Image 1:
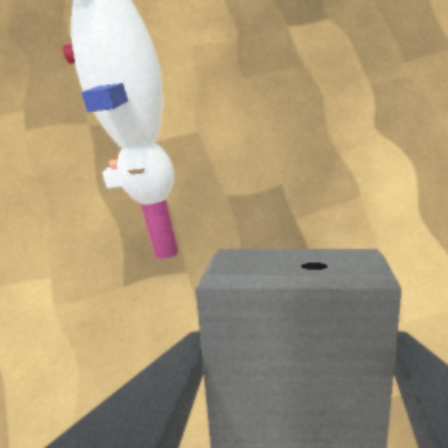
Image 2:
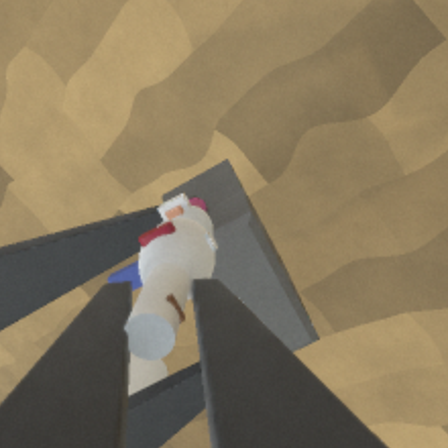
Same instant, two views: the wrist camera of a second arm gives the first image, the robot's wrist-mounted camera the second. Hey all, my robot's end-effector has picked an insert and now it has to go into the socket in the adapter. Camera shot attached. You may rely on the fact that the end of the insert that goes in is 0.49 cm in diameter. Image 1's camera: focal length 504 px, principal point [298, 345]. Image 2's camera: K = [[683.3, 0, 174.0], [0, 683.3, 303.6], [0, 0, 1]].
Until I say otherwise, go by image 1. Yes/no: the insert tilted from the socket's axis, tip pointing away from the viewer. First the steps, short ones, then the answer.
If it were straight, the insert would be seen about 75° from end-on
It's seen about 69° from end-on
Its tail end leans 75 - 69 = 6° toward the viewer, so its tip points away from the viewer
So: yes
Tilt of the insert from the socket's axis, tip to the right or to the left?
right
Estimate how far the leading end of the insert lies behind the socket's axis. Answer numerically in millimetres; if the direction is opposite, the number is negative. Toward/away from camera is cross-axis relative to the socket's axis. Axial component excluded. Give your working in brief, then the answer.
Image 1: tip at [166, 253], socket at [314, 266]
Image 2: tip at [195, 208], socket at [239, 319]
Let g be the gap along the axis, d the offset away from image 1's camera, and s the offset to the right in image 1
s ≈ -28.9 mm
In image 1 it looks 2.2 mm out along the axis: 0.96 g + 0.29 d + 0.04 s = 2.2
In image 2 it looks -2.9 mm across the axis (right is positive): 0.93 d + 0.36 s = -2.9
Solving: g = 1.1 mm, d = 8.1 mm
So: 8.1
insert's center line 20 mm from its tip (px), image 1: [140, 150]
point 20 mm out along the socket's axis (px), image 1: [315, 156]
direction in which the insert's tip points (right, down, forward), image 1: [0.10, 0.83, 0.55]
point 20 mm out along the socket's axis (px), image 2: [250, 361]
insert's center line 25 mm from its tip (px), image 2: [182, 245]
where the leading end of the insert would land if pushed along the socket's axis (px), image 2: [195, 206]
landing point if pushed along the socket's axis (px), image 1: [167, 259]
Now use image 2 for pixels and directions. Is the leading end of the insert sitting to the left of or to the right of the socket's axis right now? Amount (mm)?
3.7 mm left
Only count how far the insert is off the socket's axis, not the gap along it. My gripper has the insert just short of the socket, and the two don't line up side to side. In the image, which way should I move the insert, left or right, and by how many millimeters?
Right, 3.7 mm
